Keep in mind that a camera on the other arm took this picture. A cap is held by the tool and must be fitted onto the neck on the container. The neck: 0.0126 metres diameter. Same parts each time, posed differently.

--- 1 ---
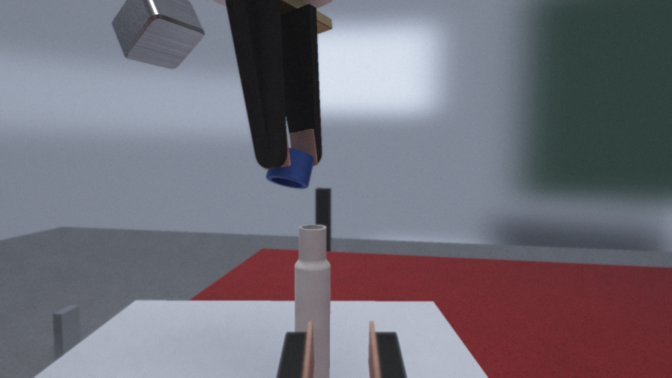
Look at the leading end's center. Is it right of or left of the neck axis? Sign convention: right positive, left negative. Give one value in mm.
-11.5
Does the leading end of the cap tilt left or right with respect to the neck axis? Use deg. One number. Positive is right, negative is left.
-12
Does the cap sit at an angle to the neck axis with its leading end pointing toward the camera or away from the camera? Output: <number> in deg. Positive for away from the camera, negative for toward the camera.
-17

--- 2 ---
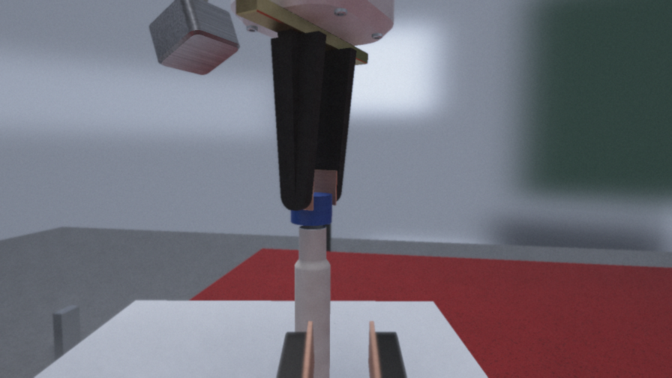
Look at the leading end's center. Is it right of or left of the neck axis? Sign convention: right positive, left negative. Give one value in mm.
-0.6
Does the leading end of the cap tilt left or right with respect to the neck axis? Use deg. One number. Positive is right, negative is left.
0
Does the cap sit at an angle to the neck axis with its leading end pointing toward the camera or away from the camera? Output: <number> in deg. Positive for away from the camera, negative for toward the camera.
0

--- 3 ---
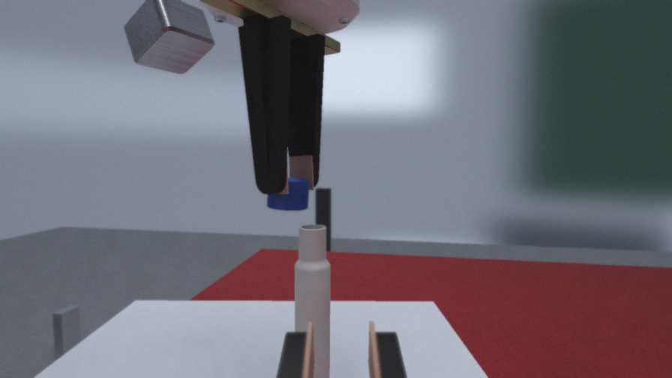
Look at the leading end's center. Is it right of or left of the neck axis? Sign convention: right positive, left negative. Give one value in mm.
-11.6
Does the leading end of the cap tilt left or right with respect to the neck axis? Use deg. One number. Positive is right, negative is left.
-3
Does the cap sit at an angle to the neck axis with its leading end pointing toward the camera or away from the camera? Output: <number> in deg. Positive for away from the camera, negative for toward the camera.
2

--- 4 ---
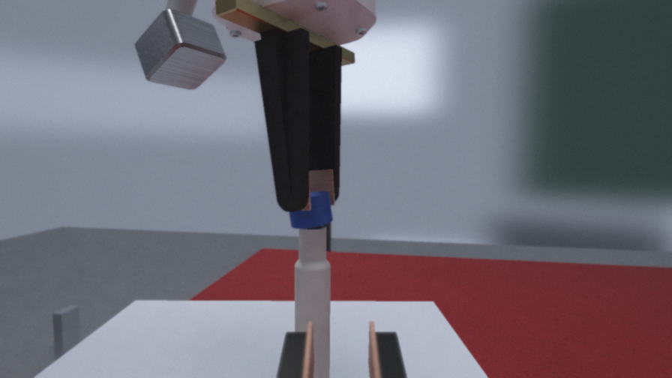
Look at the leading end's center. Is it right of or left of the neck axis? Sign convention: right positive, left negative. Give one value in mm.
-0.2
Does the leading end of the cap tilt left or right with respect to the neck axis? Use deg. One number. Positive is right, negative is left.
9
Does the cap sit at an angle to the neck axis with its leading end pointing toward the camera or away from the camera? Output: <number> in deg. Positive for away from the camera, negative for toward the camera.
1
